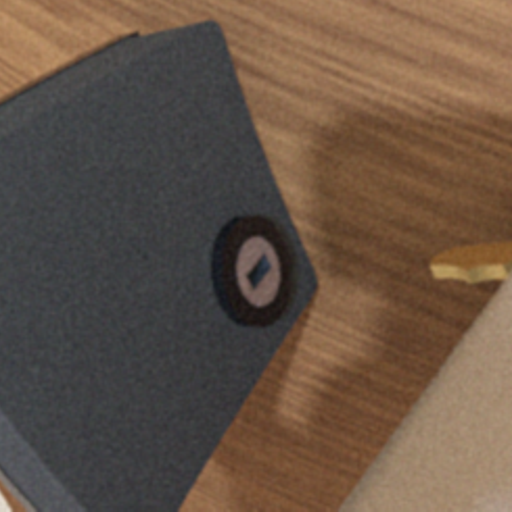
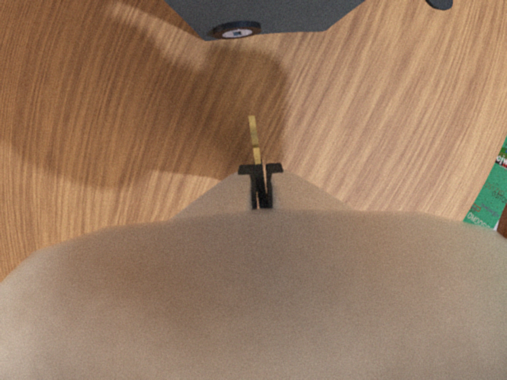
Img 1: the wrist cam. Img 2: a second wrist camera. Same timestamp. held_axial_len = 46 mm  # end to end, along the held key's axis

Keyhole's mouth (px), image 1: [259, 271]
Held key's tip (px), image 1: [434, 267]
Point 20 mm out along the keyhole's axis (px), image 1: [349, 271]
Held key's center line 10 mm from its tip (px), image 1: [493, 263]
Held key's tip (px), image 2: [251, 115]
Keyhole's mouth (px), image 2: [237, 33]
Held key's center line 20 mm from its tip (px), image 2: [257, 159]
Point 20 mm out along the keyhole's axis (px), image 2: [242, 77]
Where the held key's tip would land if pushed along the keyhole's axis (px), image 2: [241, 32]
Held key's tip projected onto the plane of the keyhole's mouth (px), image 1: [250, 269]
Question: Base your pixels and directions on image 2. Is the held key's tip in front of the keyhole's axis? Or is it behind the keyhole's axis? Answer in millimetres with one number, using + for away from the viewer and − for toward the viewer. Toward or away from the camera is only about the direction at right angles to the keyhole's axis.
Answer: -2
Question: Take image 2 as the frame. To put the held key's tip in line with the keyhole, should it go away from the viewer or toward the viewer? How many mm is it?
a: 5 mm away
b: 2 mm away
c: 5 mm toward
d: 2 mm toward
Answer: b
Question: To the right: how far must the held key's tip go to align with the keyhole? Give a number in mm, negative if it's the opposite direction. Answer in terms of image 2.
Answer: -2
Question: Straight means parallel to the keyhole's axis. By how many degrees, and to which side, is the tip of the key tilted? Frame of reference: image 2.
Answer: 2° to the left
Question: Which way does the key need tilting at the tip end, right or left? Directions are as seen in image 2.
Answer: Right
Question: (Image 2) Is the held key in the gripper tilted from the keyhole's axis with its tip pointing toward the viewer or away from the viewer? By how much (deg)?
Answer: 0°
